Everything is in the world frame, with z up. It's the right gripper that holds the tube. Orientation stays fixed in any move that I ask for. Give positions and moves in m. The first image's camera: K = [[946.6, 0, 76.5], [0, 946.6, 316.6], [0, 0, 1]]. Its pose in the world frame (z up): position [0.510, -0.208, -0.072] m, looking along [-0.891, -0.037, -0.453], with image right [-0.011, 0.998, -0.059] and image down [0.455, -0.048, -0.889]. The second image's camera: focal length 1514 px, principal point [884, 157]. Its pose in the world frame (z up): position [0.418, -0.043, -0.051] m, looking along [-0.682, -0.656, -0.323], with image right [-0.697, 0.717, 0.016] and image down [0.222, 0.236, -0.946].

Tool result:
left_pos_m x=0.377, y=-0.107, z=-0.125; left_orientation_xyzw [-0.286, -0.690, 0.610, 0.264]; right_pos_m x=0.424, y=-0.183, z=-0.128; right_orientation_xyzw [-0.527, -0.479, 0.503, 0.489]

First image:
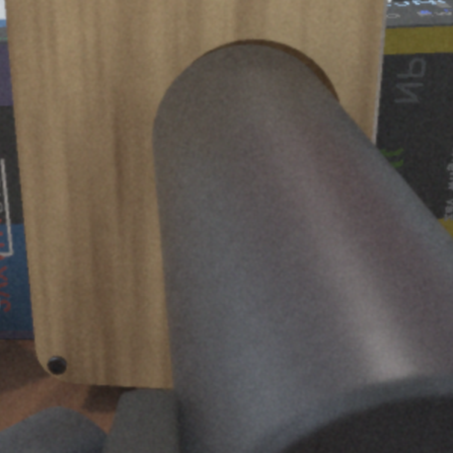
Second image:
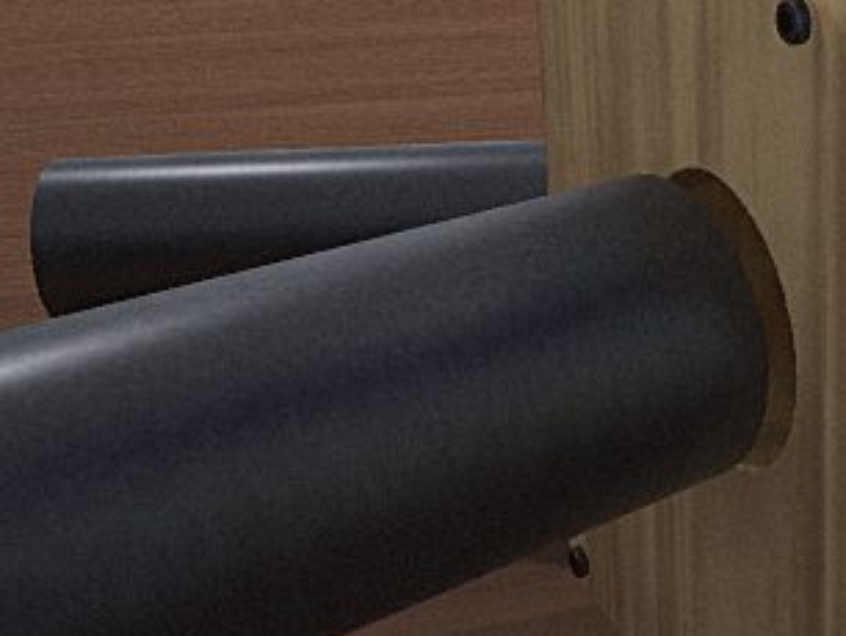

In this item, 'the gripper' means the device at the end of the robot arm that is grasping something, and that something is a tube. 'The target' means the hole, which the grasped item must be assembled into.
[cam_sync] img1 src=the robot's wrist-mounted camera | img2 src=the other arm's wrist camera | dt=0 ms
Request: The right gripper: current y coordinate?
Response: -0.183 m
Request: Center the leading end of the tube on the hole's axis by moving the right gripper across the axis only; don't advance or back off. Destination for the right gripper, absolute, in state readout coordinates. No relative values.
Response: x=0.424, y=-0.182, z=-0.128
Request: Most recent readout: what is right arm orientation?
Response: [-0.527, -0.479, 0.503, 0.489]
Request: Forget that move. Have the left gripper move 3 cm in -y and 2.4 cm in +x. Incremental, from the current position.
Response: x=0.024, y=-0.030, z=0.000
